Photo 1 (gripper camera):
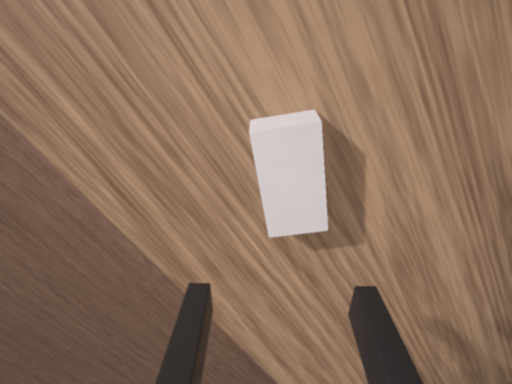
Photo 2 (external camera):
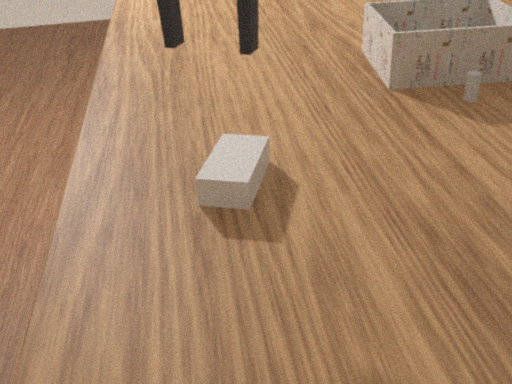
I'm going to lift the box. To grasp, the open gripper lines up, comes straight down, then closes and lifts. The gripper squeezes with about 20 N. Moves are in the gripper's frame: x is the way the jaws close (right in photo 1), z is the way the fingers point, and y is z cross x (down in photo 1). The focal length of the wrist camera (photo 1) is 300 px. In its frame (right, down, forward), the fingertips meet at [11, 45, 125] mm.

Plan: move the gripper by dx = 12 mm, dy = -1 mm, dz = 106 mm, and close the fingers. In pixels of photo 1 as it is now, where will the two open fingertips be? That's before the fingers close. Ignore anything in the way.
[250, 178] and [330, 179]

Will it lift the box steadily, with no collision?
Yes

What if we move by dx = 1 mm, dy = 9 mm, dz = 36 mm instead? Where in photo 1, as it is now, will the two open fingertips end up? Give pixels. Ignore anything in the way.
[224, 255] and [332, 257]

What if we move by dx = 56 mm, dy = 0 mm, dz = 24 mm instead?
[333, 259] and [453, 261]

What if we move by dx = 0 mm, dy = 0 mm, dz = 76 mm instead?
[228, 200] and [320, 201]
